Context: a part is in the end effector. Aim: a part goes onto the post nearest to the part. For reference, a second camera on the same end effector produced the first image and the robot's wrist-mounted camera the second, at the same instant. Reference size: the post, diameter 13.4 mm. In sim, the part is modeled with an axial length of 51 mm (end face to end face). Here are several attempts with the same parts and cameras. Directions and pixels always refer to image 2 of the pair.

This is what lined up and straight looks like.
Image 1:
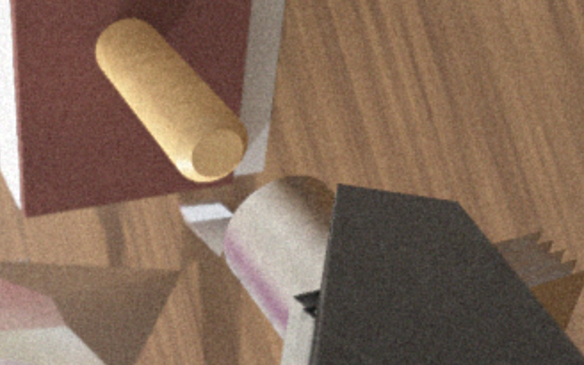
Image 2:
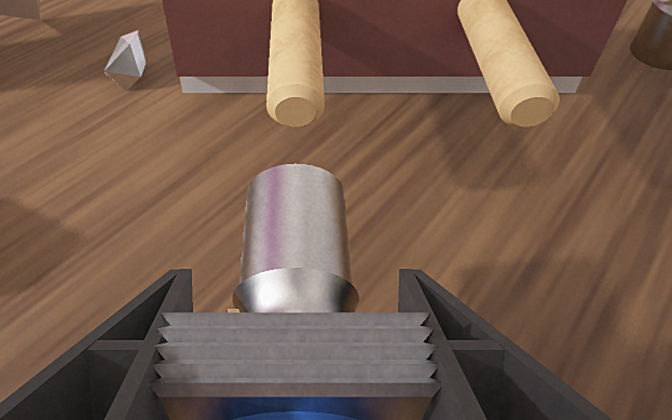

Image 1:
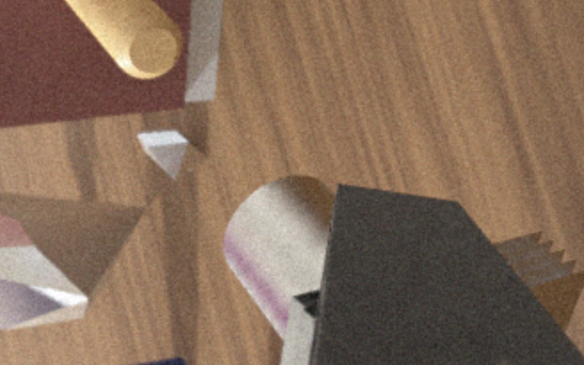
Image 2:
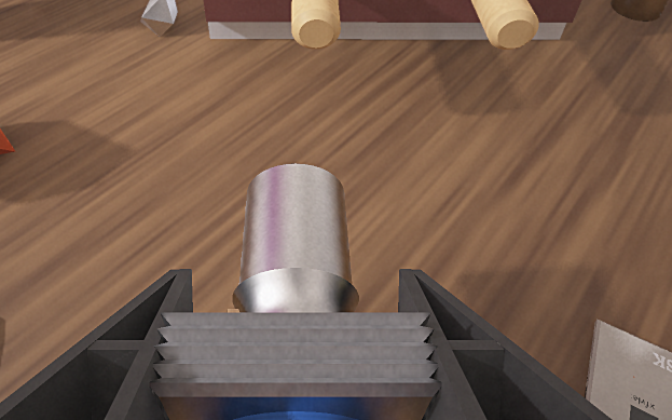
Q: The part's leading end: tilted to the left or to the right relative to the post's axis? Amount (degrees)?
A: 0°
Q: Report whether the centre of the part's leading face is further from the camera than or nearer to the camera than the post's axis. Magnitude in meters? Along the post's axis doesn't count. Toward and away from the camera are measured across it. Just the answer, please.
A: 0.0006 m nearer
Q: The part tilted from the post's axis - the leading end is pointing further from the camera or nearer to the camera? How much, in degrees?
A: 1° further
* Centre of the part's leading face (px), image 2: [295, 194]
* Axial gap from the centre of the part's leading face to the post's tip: 0.0535 m

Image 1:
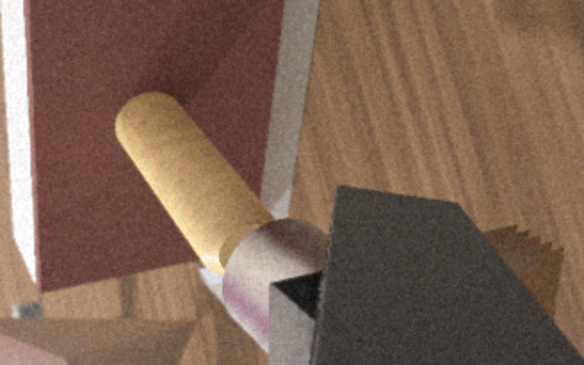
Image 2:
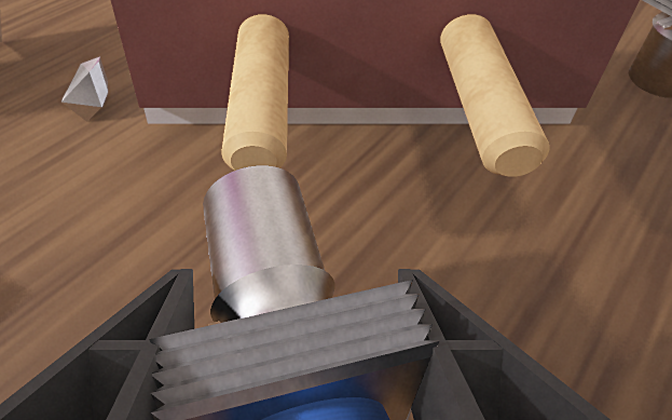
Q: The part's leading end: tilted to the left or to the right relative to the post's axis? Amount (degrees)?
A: 13° left
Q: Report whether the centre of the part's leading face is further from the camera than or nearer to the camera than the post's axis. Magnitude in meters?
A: 0.0018 m further
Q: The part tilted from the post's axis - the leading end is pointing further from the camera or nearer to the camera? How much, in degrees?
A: 2° further
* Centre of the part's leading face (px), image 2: [251, 198]
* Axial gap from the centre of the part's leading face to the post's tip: 0.0077 m
